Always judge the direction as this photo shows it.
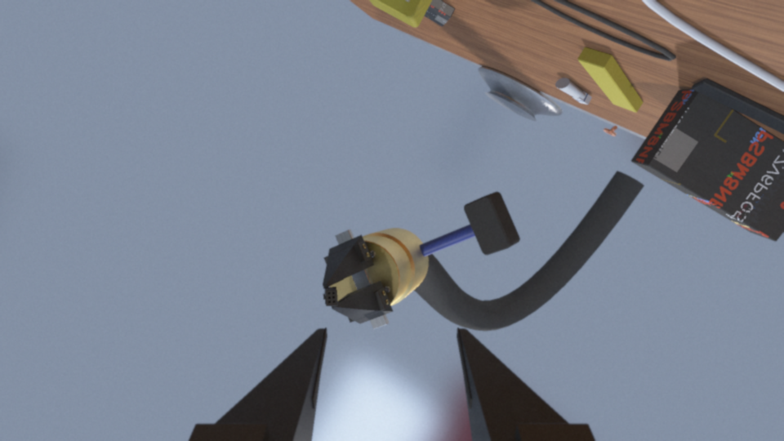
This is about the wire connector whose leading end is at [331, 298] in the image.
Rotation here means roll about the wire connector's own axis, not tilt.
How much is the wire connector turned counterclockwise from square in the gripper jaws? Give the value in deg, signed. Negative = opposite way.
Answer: -19

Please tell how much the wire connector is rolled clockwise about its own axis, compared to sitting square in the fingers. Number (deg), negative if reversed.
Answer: 19
